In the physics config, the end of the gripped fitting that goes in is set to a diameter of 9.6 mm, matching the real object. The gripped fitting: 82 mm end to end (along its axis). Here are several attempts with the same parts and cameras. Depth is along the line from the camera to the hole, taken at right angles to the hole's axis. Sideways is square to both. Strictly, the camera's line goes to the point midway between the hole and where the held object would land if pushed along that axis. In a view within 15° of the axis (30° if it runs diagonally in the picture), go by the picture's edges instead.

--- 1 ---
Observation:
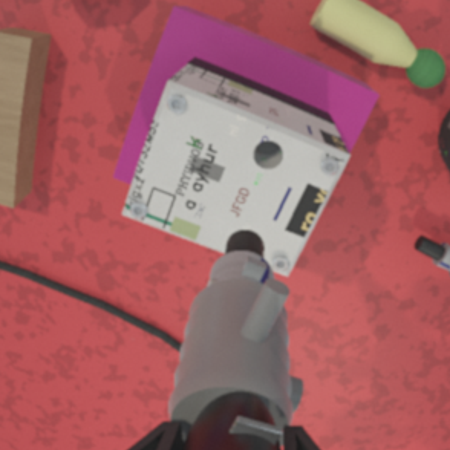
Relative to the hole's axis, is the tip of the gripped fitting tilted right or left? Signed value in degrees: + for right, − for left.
1
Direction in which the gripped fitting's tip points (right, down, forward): [-0.04, -0.43, 0.90]

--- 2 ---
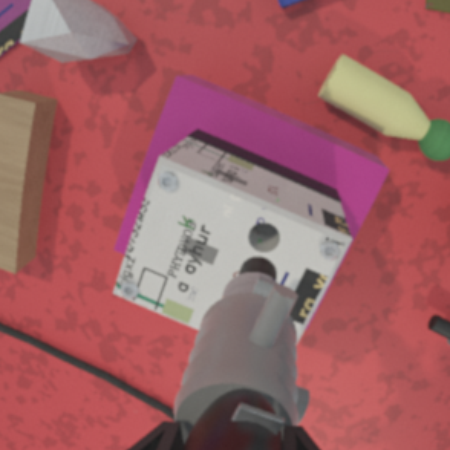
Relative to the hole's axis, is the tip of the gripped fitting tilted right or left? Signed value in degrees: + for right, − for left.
0
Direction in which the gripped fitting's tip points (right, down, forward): [0.00, -0.31, 0.95]

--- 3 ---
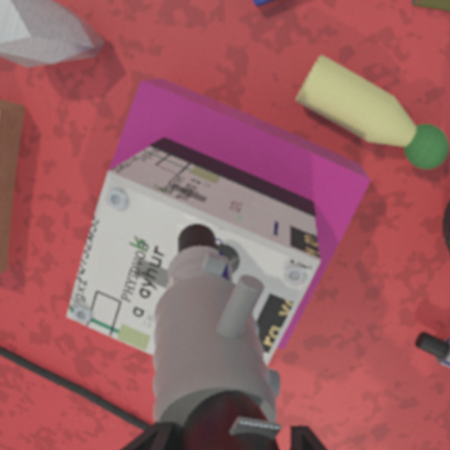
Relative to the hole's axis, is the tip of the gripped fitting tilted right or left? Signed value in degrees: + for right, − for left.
-15
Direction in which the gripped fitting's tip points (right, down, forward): [-0.21, -0.45, 0.87]

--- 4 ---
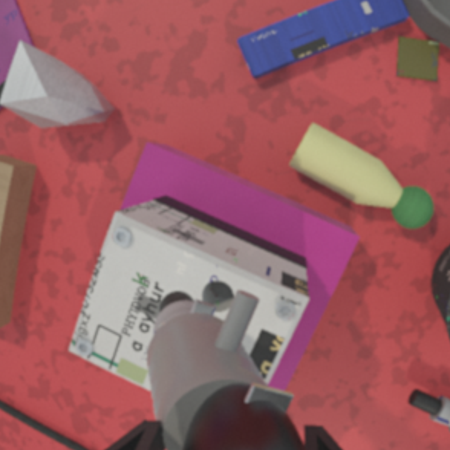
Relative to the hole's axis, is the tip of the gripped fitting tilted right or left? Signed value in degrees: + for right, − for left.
-19
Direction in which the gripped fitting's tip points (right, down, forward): [-0.33, -0.16, 0.93]

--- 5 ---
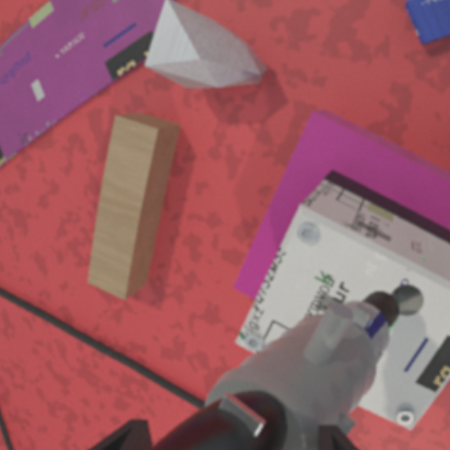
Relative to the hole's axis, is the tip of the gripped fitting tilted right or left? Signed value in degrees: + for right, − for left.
15
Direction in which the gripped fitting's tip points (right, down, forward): [0.47, -0.17, 0.86]

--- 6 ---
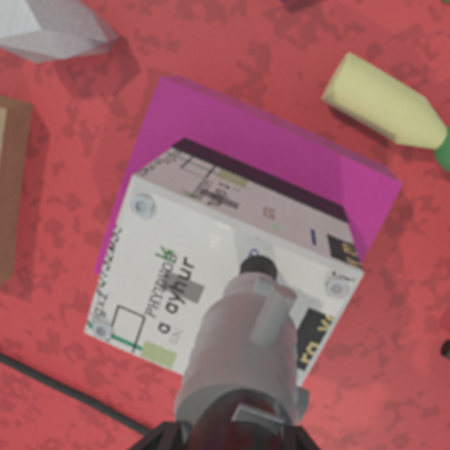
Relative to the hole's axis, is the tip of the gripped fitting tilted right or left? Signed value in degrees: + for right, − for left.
0
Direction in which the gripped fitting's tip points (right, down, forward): [0.00, -0.31, 0.95]

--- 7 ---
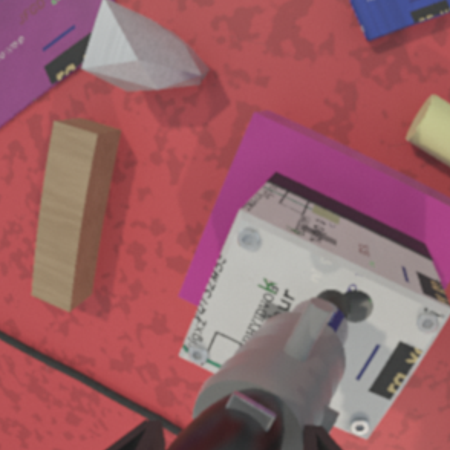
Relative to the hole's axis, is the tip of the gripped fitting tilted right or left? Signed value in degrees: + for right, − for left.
10
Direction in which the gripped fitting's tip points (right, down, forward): [0.29, -0.17, 0.94]

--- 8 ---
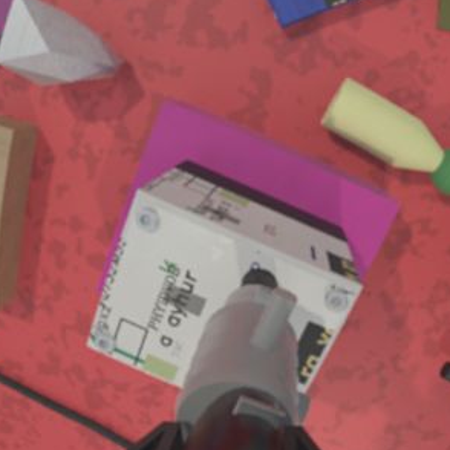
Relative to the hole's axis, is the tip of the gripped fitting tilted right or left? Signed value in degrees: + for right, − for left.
0
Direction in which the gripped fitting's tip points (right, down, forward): [0.00, -0.25, 0.97]
